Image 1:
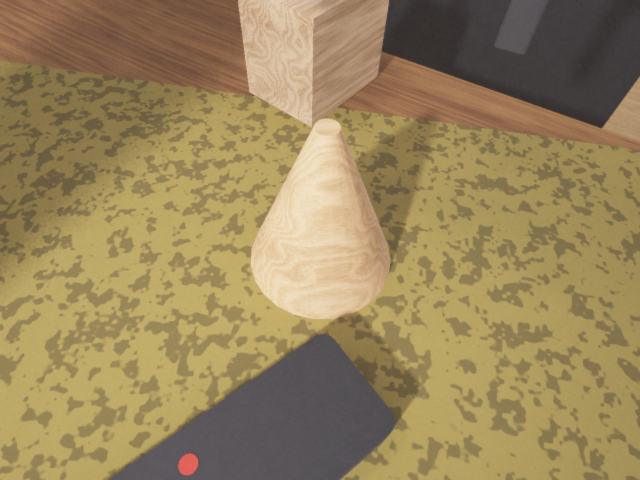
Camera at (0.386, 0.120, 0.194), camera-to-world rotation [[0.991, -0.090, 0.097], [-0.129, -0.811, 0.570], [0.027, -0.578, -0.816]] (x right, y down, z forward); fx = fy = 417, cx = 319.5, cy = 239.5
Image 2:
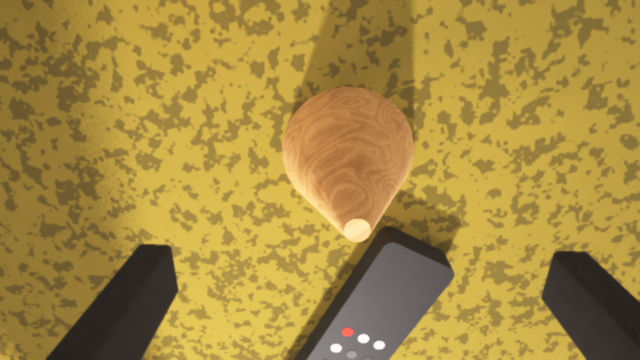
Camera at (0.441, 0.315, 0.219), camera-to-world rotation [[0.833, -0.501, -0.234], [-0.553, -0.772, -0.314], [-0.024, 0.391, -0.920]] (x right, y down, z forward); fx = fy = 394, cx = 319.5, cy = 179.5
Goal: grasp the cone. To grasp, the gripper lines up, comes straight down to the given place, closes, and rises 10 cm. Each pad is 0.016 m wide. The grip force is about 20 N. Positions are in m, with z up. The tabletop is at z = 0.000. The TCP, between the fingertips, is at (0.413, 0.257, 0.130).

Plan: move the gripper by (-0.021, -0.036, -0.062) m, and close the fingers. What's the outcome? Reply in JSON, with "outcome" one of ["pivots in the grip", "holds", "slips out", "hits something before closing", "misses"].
{"outcome": "misses"}
